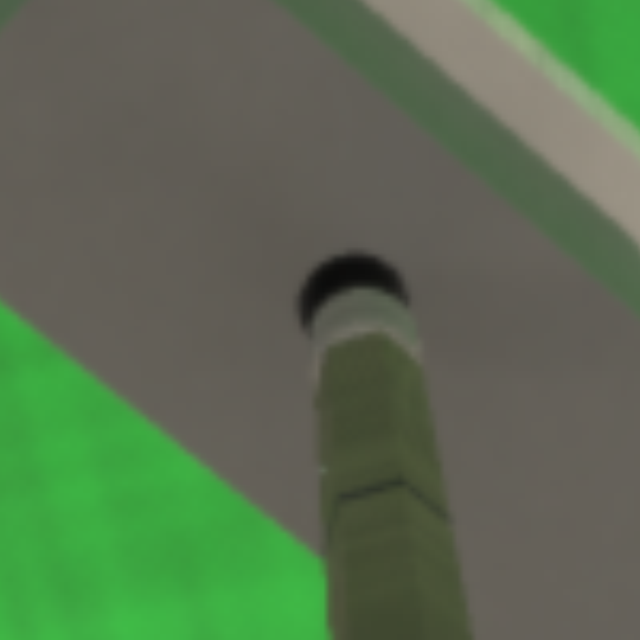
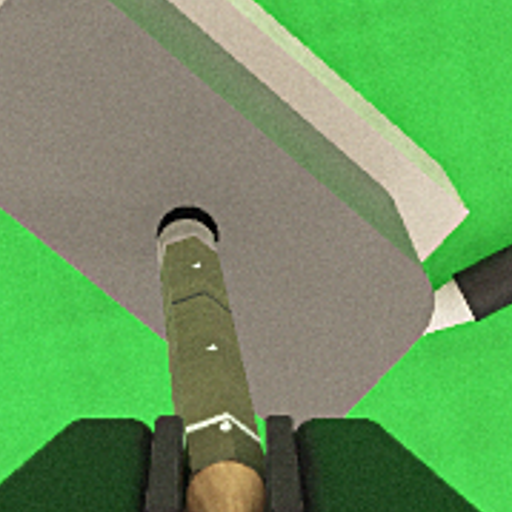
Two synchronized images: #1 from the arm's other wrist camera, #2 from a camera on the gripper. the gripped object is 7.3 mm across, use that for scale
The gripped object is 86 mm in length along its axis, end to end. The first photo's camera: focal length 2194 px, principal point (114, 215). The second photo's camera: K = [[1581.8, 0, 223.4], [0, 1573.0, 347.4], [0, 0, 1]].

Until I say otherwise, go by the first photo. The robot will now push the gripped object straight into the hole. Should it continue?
Not yet. Tilt the gripped object's tail end 3.5 degrees right, pivoting on its leading end. Then slide it straight in.
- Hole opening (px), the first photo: (353, 305)
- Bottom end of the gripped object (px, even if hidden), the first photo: (362, 333)
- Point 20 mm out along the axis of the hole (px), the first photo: (386, 416)
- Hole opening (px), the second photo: (187, 236)
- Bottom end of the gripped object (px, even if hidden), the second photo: (186, 245)
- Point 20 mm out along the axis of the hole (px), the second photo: (183, 280)
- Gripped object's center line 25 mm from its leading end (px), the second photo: (195, 305)
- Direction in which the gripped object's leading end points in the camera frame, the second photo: [-0.06, -0.32, 0.94]
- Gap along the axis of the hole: 5.2 mm
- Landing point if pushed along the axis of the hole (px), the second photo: (187, 235)
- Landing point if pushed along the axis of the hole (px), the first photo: (354, 307)
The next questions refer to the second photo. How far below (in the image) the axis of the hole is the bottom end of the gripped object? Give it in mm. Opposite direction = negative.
-0.1
